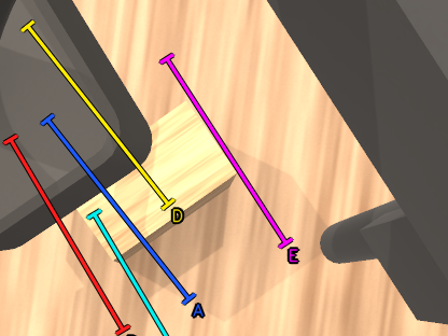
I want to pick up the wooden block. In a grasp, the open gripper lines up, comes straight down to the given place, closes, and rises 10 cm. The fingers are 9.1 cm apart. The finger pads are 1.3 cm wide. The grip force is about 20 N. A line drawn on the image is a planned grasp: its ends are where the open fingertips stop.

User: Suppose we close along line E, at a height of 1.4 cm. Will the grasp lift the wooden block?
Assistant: No.
